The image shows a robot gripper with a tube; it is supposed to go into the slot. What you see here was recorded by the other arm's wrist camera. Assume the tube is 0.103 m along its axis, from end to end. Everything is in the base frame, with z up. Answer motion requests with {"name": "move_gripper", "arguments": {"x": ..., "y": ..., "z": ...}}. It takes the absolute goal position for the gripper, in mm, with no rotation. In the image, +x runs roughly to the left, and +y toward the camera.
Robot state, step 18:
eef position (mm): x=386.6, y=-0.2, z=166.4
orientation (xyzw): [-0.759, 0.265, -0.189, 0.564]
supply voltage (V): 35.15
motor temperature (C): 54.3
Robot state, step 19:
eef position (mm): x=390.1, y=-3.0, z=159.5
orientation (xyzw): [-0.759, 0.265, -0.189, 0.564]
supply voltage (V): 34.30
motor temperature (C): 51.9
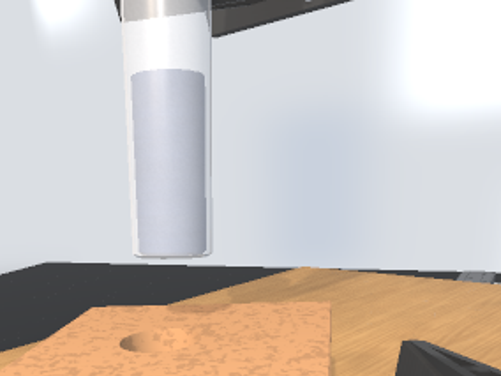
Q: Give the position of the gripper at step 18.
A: x=386.6, y=-0.2, z=166.4
